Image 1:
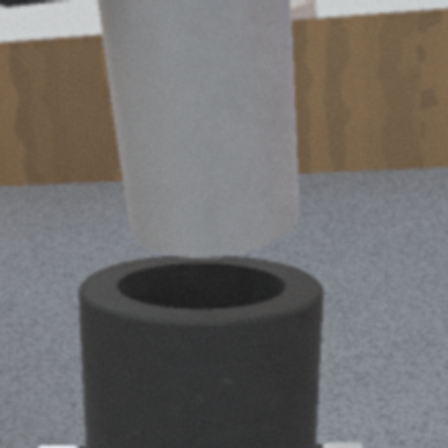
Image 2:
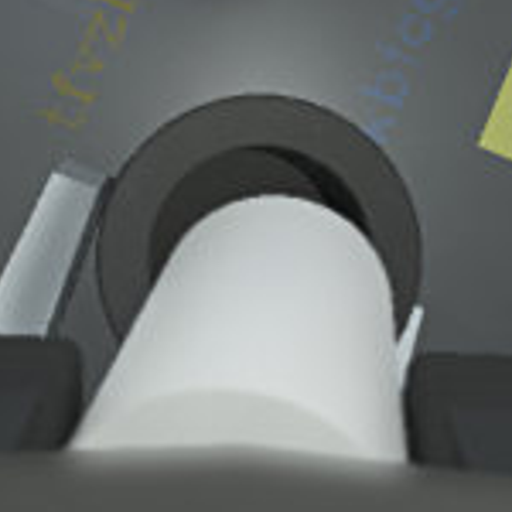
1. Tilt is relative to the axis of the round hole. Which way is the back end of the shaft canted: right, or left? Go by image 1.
It's canted left.
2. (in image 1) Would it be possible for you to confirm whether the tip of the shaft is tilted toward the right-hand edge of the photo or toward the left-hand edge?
It is tilted toward the right-hand edge.
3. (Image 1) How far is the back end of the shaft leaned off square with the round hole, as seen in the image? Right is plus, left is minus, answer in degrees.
-5°
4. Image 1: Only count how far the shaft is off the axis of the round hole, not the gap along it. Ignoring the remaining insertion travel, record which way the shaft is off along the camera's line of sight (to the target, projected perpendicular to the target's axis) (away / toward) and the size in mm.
Toward, 3.6 mm
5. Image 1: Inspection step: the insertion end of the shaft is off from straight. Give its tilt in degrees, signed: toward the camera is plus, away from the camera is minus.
-13°
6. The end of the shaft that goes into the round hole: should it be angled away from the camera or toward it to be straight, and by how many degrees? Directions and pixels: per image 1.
Toward the camera, 13°
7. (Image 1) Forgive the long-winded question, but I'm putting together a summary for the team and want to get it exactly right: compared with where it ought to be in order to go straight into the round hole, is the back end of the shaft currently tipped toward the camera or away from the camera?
Toward
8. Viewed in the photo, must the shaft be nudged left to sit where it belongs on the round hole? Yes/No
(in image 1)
Yes
